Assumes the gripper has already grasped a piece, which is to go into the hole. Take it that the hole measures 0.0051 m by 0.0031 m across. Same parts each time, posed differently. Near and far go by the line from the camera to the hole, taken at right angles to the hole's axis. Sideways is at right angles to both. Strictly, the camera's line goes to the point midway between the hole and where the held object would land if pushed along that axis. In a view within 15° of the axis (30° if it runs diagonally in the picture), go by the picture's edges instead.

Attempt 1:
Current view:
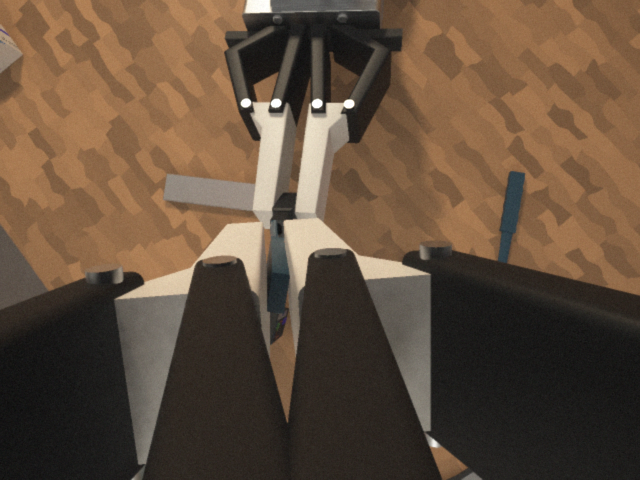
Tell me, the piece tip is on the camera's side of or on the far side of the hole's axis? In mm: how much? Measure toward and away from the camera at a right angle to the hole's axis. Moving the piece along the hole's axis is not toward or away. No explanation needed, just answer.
4 mm to the camera's side
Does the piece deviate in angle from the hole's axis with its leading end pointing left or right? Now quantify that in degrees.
6° left
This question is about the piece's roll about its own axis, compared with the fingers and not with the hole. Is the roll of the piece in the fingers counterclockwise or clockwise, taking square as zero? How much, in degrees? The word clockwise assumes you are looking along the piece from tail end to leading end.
13° clockwise

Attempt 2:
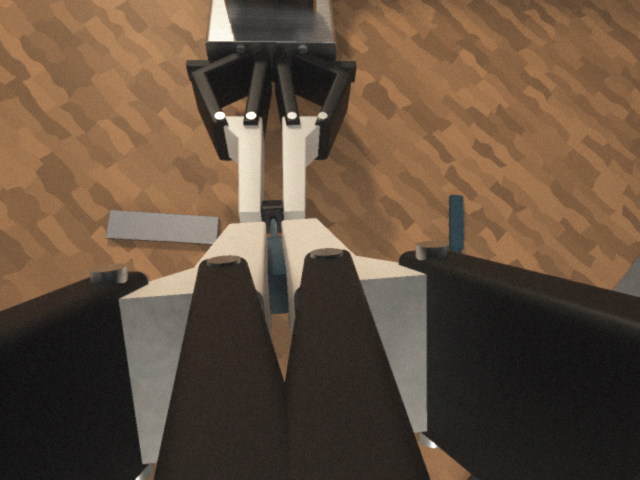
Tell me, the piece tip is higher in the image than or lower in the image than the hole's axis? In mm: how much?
0 mm
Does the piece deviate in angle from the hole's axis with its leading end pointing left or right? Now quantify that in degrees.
0°
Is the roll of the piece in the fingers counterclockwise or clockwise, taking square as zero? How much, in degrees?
0°

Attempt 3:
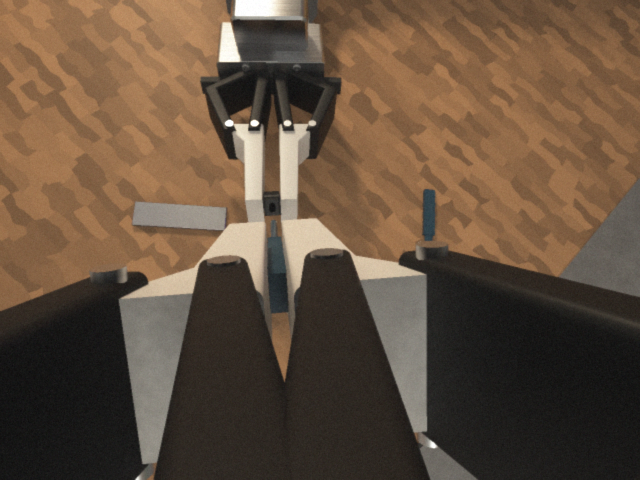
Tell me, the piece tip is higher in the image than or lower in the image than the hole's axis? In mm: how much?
0 mm
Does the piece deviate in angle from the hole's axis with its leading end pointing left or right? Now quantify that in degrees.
0°
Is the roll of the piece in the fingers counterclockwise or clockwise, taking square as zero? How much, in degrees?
0°

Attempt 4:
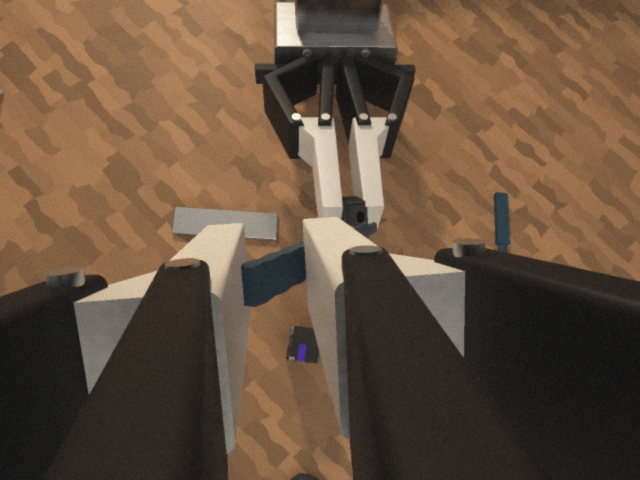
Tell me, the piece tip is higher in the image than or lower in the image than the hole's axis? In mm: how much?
1 mm lower
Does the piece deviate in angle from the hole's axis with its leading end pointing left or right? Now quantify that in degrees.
31° right
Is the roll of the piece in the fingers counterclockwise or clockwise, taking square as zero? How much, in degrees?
1° clockwise

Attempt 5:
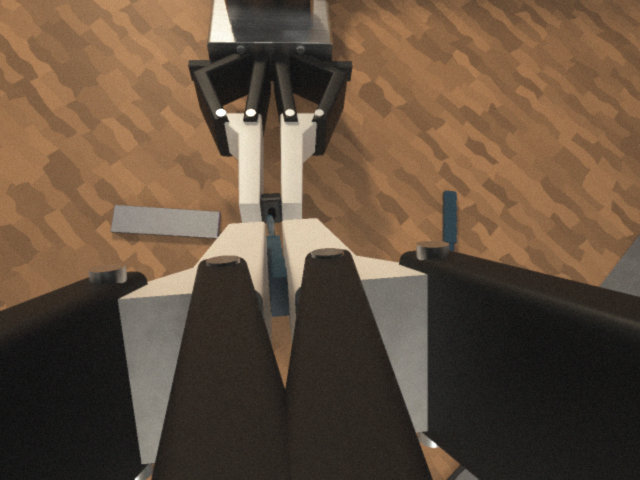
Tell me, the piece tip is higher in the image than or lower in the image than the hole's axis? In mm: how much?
1 mm lower
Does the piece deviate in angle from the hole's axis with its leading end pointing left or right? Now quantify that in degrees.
1° left
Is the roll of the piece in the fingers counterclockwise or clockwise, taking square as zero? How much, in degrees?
0°

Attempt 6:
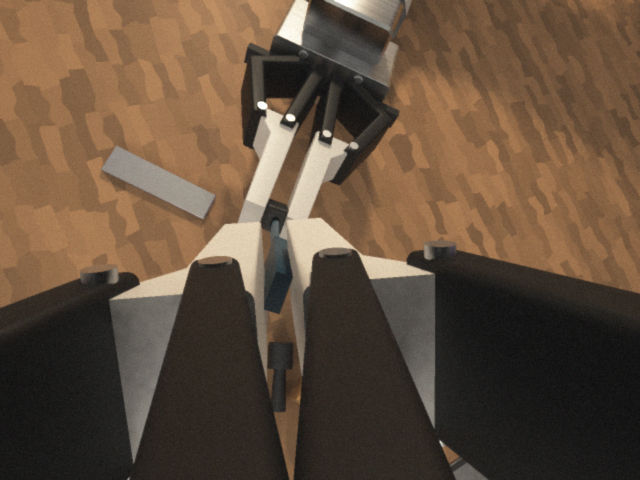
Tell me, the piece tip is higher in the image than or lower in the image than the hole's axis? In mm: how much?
0 mm
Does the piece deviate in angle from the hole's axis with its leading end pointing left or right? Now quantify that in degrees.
0°
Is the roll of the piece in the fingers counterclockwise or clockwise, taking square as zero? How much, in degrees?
23° clockwise

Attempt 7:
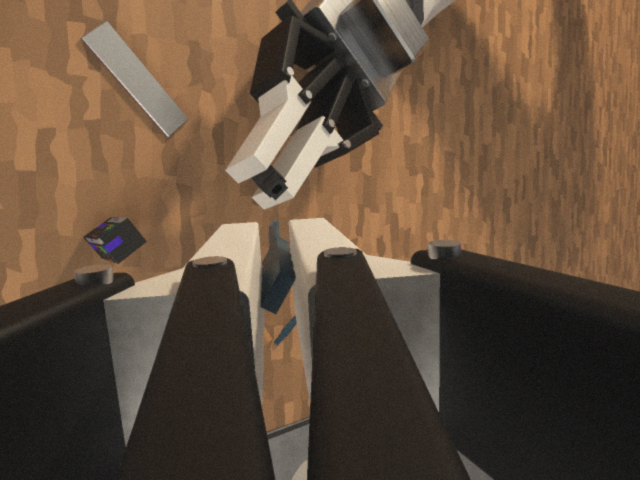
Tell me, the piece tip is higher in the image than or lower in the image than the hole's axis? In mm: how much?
7 mm lower
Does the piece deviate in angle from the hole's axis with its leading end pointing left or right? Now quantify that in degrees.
11° right
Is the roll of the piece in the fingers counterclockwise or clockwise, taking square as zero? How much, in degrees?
32° clockwise

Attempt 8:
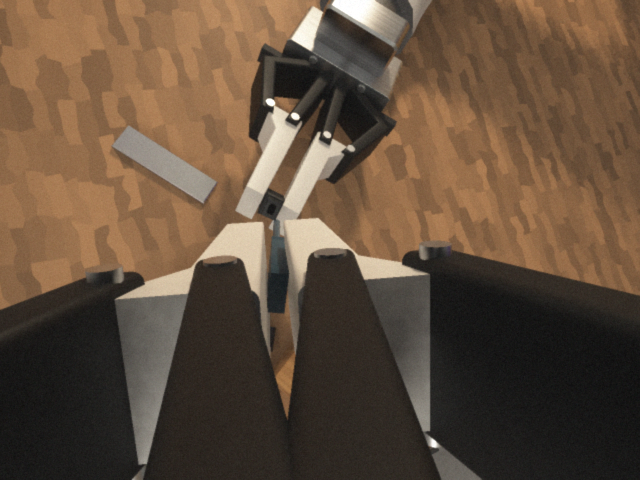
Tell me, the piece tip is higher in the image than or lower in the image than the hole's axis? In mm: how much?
3 mm lower
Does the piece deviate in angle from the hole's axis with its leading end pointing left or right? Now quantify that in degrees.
1° right
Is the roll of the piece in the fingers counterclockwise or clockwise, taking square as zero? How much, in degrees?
10° clockwise
